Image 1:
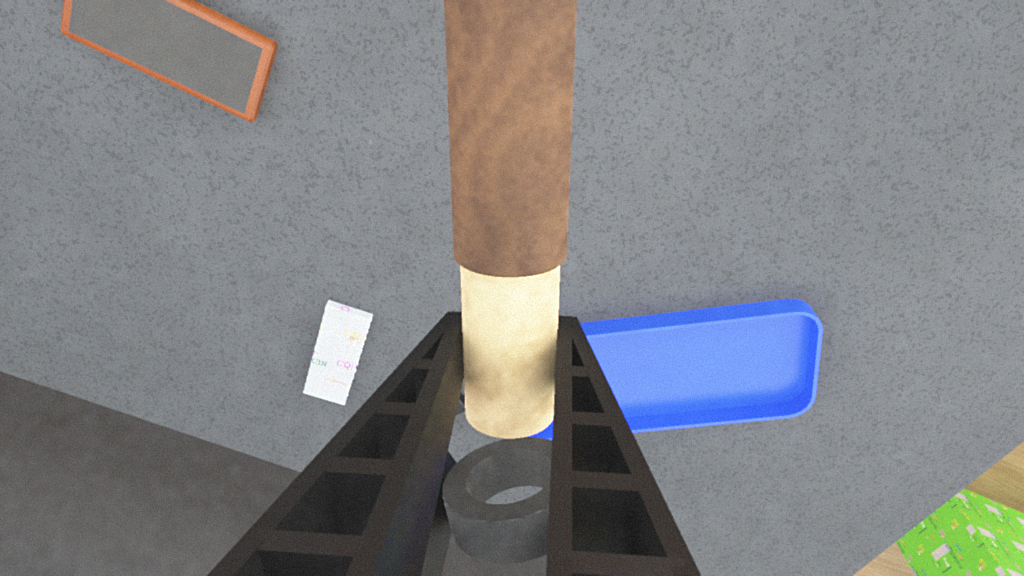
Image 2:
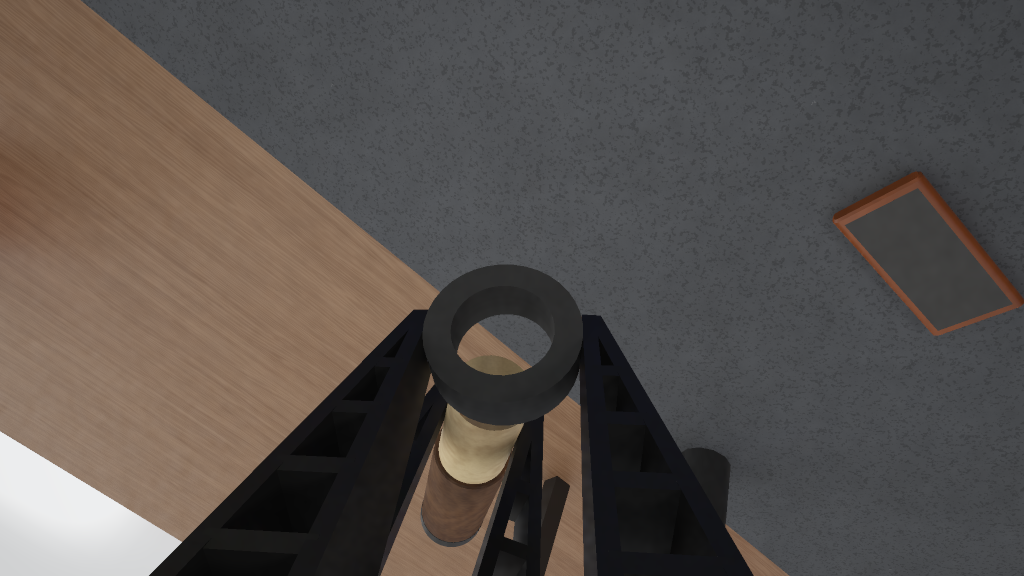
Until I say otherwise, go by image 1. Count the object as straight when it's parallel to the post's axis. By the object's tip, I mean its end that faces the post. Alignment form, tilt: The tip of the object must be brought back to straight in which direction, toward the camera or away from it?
The tip must be brought back 6° toward the camera.
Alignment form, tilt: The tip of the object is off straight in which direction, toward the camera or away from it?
The tip is off straight by 6° away from the camera.
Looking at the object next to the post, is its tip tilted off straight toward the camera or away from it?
Its tip is tilted off away from the camera.
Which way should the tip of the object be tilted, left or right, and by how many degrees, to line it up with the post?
Right, 11 degrees
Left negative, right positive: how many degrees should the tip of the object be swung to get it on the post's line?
11°
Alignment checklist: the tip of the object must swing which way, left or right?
right
